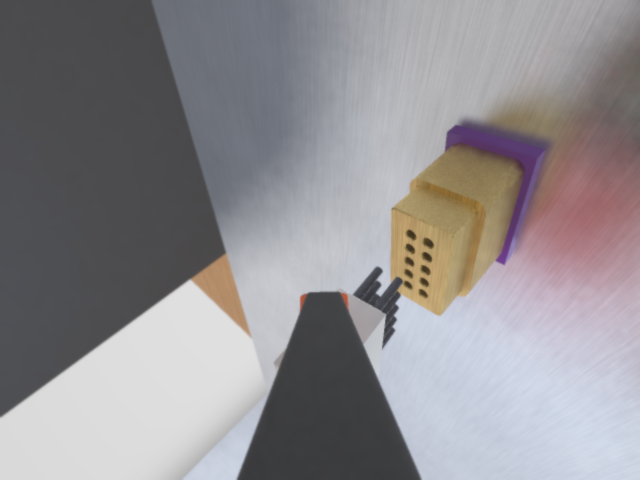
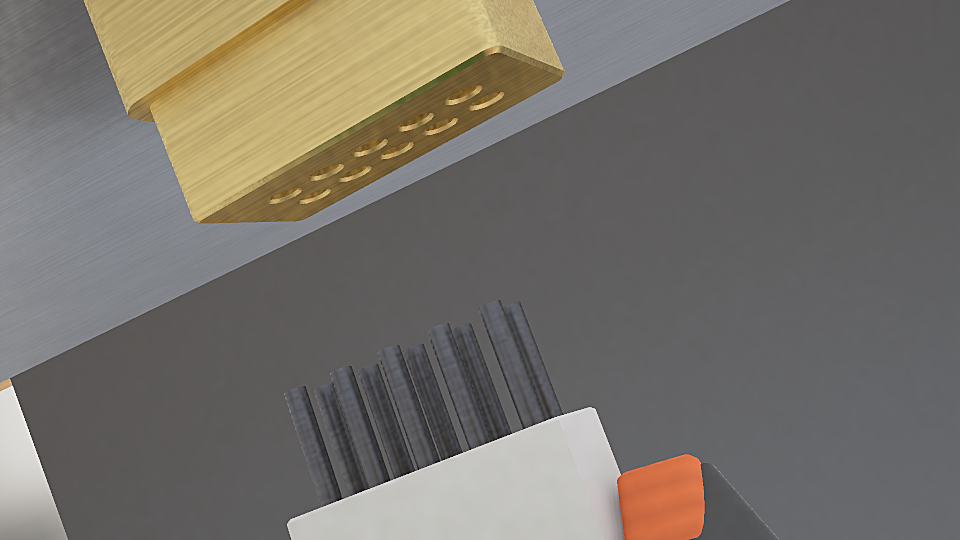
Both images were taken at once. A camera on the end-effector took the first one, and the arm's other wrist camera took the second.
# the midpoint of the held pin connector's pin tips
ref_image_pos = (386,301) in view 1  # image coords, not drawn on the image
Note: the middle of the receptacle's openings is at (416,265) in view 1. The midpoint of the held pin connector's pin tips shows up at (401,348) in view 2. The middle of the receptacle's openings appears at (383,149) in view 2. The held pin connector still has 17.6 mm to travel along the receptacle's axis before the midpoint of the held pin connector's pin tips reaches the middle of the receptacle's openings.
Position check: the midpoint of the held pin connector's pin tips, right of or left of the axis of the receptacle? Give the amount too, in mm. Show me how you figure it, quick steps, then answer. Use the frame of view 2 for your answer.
Leading end at (401,348), receptacle at (383,149)
Gap along the axis ≈ 17.6 mm
Pushed straight in, it lands at (328,170)
Its miss has a component of 58.6 px left
Scale that way ≈ 10.92 px/mm
Offset = 58.6 / 10.92 = 5.4 mm
Final answer: left, 5.4 mm
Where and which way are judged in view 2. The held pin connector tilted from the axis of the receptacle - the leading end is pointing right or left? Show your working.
Leading end at (401,348)
10 mm back along its center line: (438,454)
If it were straight, that would be at (443,452)
The difference has a component of 5.1 px left
At about 11.41 px/mm, that's 5.1 / 11.41 = 0.4 mm
Its tail end leans asin(0.4 / 10) = 2° that way, so its leading end points right
Final answer: right
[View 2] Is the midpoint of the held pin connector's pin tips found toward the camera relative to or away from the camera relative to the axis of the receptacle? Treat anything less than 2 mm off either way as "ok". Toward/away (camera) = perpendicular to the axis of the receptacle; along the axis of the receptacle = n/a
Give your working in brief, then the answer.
View 2: leading end at (401,348), receptacle at (383,149)
View 1: leading end at (386,301), receptacle at (416,265)
Let g be the gap along the axis, d the offset away from view 2's camera, and s the offset to the right in view 2
s ≈ -5.4 mm
In view 2 it looks 16.9 mm out along the axis: 0.97 g + 0.26 d + 0.01 s = 16.9
In view 1 it looks 0.5 mm across the axis (right is positive): -1.0 d - 0.05 s = 0.5
Solving: g = 17.5 mm, d = -0.2 mm
Final answer: ok
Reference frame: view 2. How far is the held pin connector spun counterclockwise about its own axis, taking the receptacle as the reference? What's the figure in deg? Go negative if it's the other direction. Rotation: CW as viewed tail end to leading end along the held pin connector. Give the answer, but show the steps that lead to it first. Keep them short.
Across its leading end, its midline runs from (301,391) to (509,301)
Matched to the receptacle, that would run from (306,391) to (505,300)
So it's rolled about 4° clockwise
Final answer: -4
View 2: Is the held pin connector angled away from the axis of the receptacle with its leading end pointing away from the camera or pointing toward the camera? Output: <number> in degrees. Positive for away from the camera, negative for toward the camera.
5
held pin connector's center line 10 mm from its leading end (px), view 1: (363,331)
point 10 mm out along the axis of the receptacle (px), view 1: (395,288)
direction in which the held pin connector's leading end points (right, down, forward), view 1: [0.61, -0.60, 0.52]
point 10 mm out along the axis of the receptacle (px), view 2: (424,248)
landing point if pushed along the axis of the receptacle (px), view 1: (426,258)
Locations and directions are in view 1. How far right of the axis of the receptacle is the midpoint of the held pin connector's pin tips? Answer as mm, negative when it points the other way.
0.5
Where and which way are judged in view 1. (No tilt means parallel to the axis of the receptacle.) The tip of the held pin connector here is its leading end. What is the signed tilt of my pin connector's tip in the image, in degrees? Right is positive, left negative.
-5°
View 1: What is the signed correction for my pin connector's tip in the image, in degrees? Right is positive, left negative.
5°
